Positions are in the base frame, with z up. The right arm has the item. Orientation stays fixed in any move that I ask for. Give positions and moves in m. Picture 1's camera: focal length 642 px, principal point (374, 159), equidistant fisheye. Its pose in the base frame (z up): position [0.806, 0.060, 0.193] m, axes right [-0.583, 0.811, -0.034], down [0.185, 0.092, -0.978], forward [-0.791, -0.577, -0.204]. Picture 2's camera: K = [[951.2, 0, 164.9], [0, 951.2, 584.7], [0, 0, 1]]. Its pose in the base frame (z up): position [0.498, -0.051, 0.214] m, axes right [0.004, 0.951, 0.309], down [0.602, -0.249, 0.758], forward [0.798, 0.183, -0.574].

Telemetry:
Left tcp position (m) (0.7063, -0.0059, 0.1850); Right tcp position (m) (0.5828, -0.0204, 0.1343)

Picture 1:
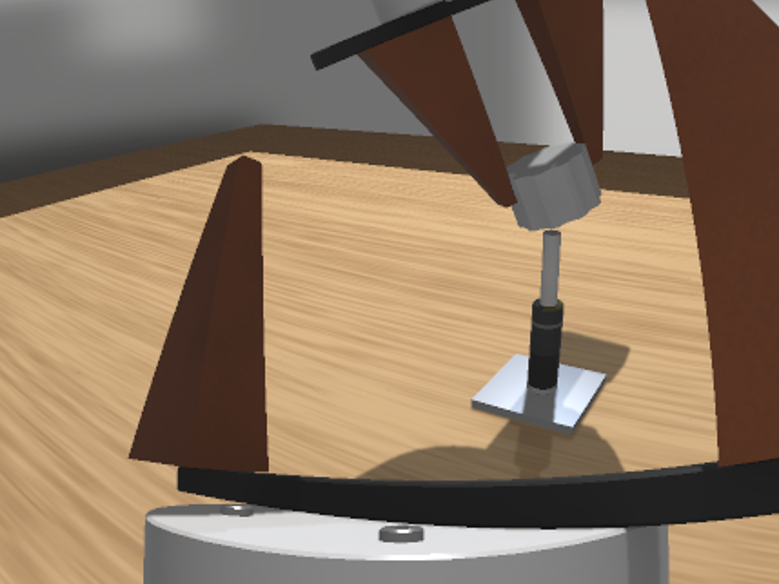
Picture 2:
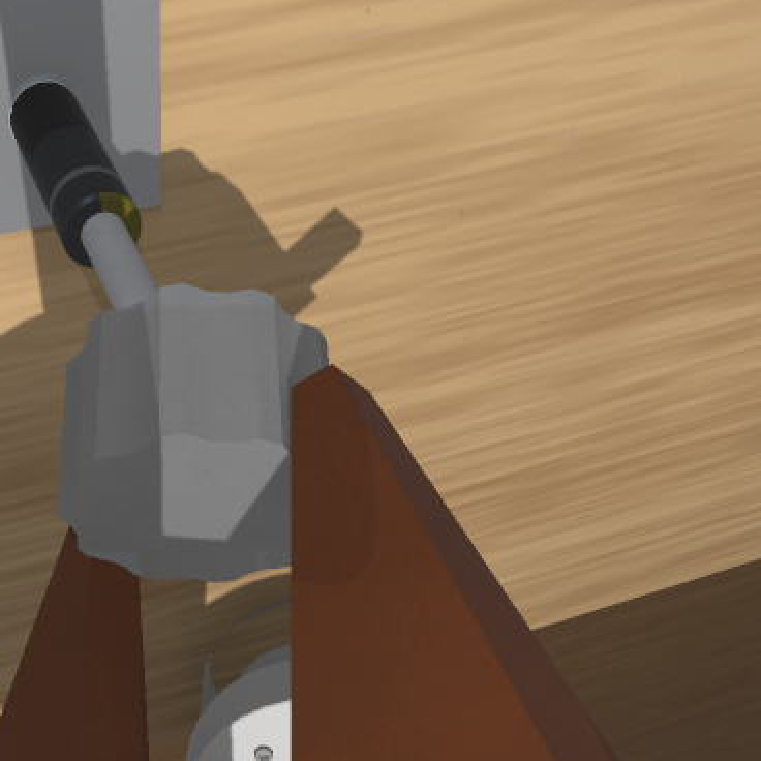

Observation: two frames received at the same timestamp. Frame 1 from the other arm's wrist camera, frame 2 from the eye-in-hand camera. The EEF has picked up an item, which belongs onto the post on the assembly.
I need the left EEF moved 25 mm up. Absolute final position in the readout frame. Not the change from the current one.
(0.7063, -0.0059, 0.2100)
